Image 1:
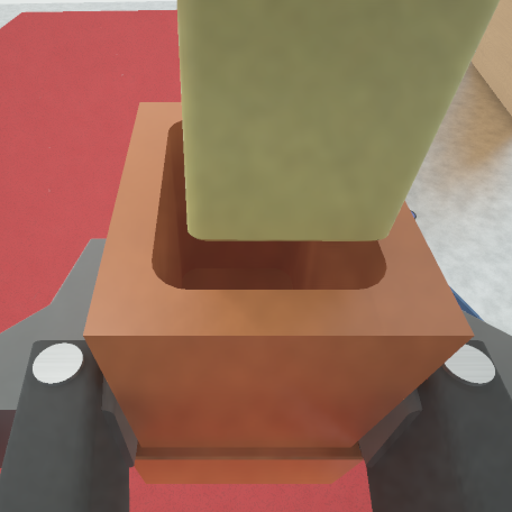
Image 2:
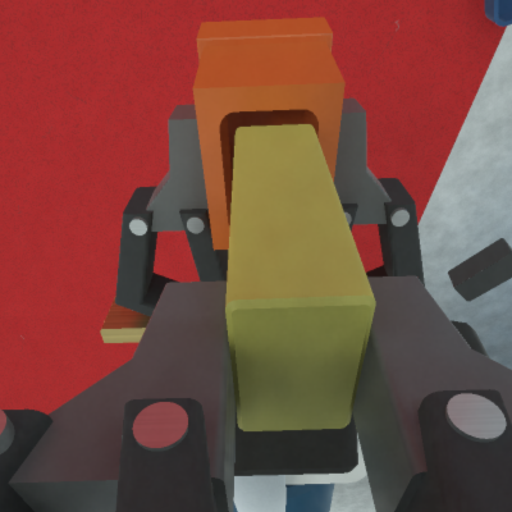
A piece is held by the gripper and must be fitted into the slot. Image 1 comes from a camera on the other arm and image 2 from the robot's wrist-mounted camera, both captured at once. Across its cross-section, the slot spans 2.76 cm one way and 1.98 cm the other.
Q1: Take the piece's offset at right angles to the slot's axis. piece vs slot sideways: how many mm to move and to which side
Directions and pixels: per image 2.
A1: 1.1 mm, left
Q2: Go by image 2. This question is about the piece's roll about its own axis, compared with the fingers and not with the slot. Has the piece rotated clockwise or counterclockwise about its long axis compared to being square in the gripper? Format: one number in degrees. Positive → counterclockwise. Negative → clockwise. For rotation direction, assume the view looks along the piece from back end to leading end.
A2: +1
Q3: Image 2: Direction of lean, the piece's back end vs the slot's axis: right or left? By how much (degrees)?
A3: Right, 1°
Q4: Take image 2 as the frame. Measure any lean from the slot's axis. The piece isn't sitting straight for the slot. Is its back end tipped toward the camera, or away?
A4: Toward
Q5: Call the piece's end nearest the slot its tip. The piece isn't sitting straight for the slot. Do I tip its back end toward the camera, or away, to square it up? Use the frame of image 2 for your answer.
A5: Away
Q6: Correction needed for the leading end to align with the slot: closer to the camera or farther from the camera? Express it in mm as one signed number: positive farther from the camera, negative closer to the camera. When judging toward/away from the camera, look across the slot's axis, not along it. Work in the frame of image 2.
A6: -0.1
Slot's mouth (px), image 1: (258, 184)
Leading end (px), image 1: (271, 168)
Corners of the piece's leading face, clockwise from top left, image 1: (200, 120), (321, 121), (378, 241), (196, 240)
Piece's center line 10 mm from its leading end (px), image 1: (289, 47)
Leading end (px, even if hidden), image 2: (274, 183)
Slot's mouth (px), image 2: (269, 179)
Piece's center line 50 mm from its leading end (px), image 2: (293, 346)
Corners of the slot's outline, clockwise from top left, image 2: (217, 112), (320, 108), (310, 232), (229, 234)
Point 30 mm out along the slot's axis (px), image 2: (275, 264)
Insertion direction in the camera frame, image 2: [-0.01, -0.75, 0.66]
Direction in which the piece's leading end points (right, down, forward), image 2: [-0.02, -0.70, 0.71]
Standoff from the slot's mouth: 1.9 mm
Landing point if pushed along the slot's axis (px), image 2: (274, 178)
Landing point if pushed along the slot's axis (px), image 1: (268, 185)
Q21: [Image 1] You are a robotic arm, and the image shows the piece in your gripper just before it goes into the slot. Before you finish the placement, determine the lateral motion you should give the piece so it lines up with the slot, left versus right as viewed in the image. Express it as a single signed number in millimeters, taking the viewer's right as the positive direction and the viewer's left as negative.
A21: -1.1 mm
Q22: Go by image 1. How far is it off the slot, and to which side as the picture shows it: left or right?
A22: 1.1 mm to the right
